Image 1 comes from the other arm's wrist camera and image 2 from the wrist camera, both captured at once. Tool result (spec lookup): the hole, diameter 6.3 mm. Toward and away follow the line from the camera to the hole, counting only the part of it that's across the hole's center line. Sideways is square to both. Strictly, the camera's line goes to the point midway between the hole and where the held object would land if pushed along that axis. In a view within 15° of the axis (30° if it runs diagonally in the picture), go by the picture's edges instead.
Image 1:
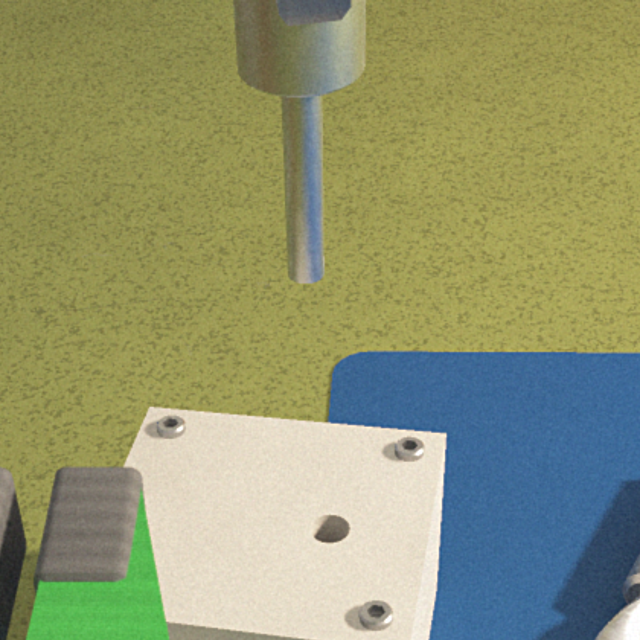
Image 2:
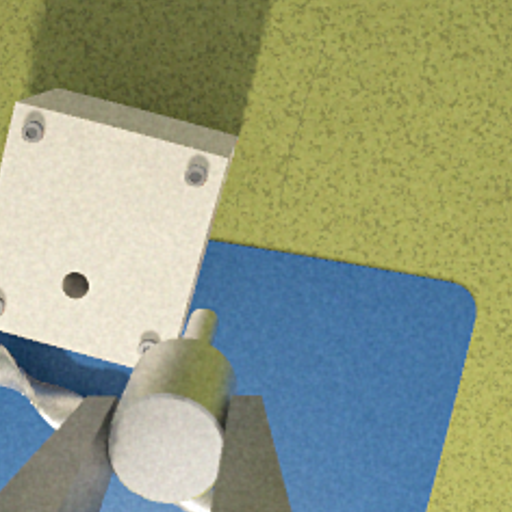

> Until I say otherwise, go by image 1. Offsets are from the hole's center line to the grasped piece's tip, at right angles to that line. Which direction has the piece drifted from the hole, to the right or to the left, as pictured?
It has drifted to the left.

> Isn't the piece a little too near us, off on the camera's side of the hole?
No

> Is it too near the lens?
No
